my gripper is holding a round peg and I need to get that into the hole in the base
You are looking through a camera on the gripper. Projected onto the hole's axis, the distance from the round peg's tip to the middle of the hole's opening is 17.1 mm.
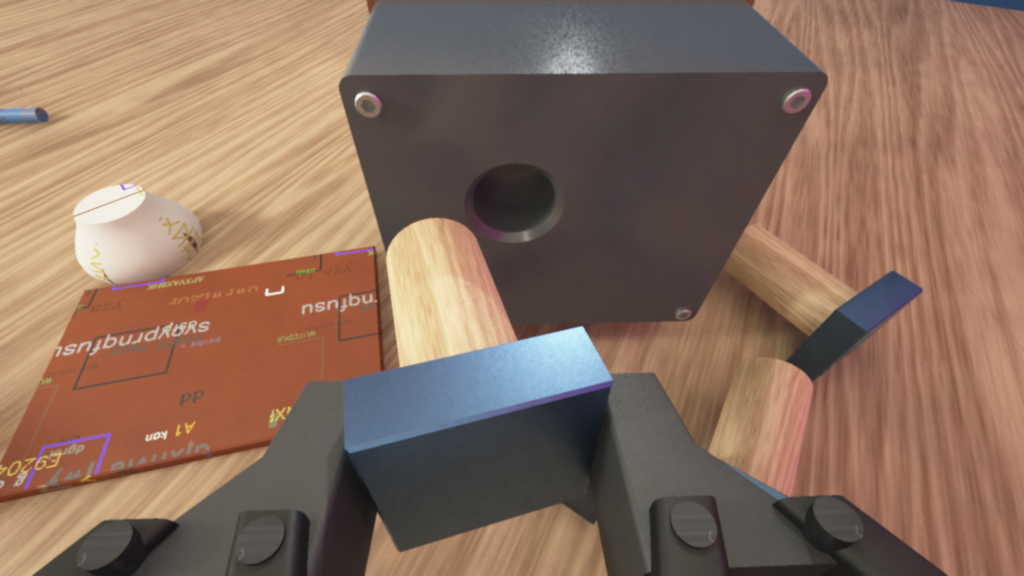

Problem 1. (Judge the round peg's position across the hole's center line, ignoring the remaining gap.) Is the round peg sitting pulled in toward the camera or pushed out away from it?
Pushed out away from the camera, 1.9 mm.
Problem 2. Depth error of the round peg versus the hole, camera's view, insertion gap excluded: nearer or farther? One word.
farther
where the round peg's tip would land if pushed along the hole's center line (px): [439, 210]
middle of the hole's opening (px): [514, 206]
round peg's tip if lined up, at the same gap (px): [517, 254]
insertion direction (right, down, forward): [-0.03, -0.77, 0.64]
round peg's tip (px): [434, 258]
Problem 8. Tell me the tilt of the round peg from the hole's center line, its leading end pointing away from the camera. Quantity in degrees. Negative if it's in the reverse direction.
10
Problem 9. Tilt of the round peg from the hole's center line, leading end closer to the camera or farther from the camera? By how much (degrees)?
10° farther
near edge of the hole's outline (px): [517, 170]
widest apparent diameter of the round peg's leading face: 93 px
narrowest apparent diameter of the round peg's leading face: 74 px
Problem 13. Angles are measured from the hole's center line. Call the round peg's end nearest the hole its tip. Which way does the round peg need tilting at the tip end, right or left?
Right
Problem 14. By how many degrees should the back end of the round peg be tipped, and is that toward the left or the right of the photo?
13°, toward the left.
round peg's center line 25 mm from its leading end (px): [454, 335]
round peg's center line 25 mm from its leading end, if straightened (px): [425, 351]
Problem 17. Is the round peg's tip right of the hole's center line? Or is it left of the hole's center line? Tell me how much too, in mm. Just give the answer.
19.1 mm left
